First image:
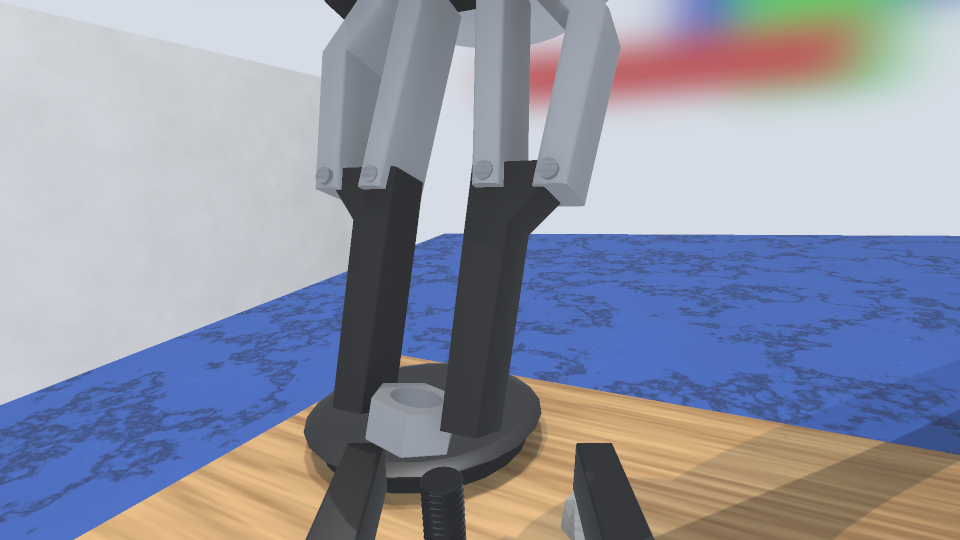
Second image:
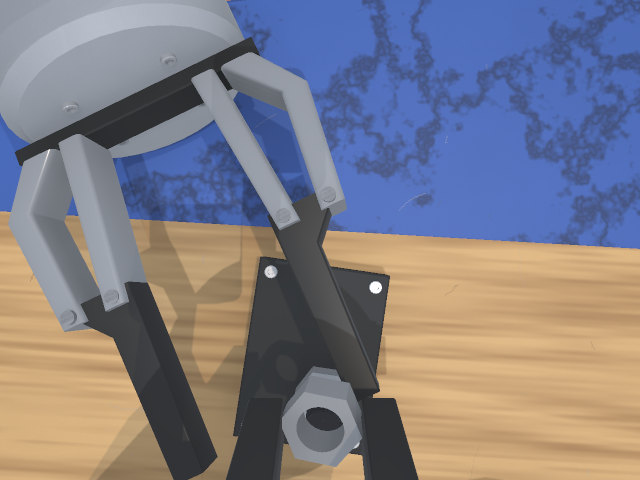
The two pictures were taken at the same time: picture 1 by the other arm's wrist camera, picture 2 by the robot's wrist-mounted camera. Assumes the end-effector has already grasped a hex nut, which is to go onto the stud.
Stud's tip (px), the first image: (441, 478)
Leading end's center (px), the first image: (410, 437)
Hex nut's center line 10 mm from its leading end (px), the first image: (416, 398)
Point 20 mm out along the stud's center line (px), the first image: (437, 410)
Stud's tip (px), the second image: (323, 429)
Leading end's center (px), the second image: (325, 410)
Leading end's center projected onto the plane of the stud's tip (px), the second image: (325, 390)
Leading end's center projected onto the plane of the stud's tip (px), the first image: (415, 505)
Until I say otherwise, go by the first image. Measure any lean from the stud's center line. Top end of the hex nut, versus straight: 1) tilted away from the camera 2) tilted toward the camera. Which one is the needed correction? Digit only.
2
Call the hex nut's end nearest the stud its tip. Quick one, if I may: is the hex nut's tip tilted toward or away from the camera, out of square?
Toward
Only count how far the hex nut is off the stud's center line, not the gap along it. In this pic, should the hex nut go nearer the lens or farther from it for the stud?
Farther
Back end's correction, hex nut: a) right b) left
b
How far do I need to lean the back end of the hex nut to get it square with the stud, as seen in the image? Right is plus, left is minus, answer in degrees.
-13°
